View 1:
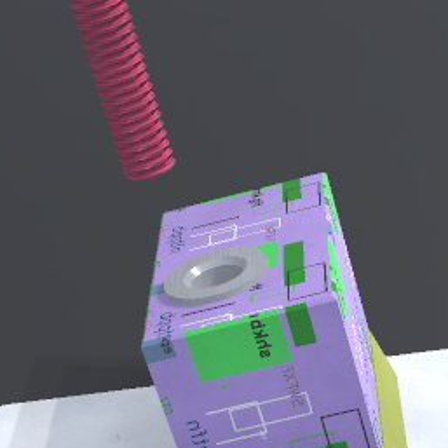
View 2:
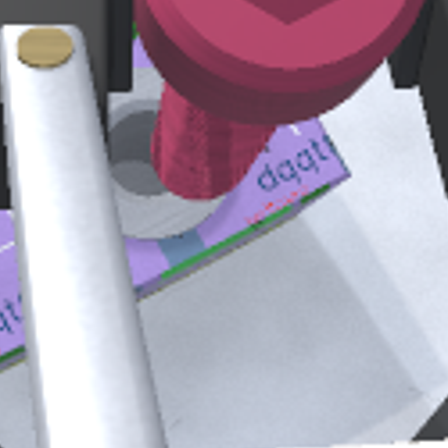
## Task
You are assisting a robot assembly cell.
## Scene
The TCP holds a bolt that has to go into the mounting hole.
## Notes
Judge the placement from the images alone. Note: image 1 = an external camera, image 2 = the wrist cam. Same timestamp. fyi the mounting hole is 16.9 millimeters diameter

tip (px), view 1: (150, 170)
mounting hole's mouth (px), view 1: (215, 272)
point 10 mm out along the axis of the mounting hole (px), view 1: (205, 243)
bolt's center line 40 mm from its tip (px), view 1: (110, 40)
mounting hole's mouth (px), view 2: (148, 151)
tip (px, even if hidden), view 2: (199, 154)
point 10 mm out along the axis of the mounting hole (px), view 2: (152, 142)
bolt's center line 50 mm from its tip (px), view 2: (228, 86)
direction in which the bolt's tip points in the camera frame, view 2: [-0.04, 0.35, 0.94]
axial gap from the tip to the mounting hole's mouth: 37.7 mm
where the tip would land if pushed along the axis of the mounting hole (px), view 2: (179, 187)
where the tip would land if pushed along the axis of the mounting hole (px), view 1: (187, 281)
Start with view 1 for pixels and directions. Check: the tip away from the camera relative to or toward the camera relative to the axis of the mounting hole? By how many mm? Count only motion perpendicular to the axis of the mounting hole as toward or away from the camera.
toward, 0.2 mm
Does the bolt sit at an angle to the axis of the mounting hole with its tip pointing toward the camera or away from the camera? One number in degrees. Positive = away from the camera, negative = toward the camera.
-1
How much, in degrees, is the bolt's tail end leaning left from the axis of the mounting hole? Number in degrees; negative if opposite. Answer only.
-1
